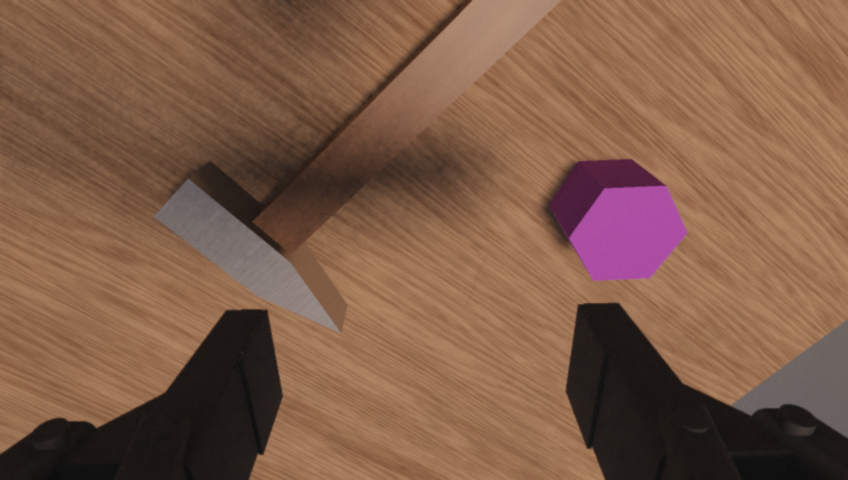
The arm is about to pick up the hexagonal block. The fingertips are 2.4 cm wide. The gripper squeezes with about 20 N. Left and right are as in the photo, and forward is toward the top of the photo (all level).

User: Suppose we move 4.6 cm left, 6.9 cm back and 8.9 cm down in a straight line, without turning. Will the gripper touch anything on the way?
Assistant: No.
